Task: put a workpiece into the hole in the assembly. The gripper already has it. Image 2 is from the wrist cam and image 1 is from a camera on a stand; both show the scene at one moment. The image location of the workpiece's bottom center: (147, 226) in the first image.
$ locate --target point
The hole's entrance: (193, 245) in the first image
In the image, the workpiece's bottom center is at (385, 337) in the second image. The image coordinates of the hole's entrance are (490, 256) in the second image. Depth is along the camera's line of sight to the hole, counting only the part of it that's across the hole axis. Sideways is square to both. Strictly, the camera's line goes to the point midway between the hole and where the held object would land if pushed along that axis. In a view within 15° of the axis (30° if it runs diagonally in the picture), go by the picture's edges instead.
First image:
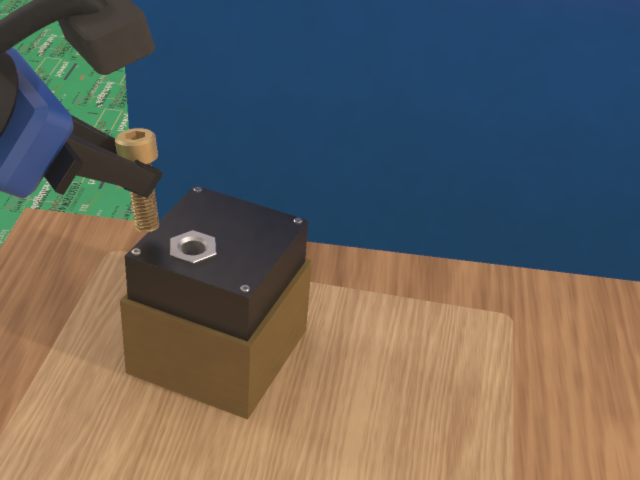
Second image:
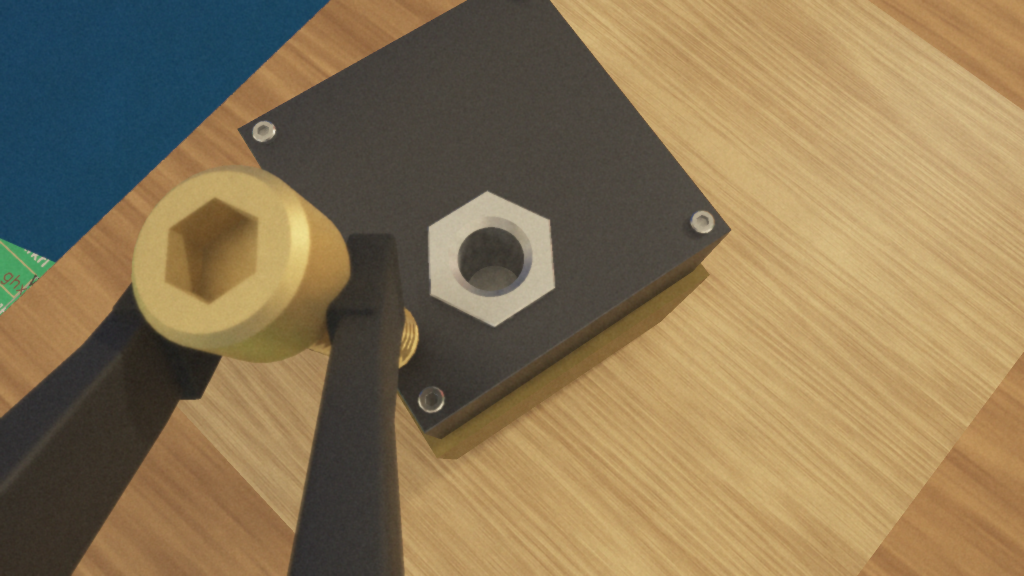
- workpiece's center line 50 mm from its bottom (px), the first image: (137, 157)
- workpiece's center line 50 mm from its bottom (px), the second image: (270, 279)
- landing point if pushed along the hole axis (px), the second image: (391, 343)
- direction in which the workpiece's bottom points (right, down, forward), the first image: [0.02, 0.86, 0.50]

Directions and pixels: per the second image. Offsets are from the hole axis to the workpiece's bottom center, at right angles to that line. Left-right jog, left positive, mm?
-29.4 mm

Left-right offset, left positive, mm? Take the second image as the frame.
29.4 mm
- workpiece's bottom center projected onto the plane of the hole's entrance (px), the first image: (147, 236)
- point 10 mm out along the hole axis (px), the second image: (489, 242)
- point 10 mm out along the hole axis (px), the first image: (192, 233)
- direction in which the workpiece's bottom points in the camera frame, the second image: [0.16, 0.24, 0.96]

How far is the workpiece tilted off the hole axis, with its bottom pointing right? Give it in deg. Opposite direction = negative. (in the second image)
8

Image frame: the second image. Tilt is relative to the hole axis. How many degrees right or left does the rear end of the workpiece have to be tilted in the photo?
8° right.

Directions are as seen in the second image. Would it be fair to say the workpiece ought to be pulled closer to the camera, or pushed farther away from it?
pushed

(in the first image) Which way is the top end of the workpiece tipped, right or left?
It's tipped left.

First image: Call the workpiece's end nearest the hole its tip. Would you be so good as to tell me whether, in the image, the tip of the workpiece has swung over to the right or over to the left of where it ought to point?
It has swung 4° over to the right.
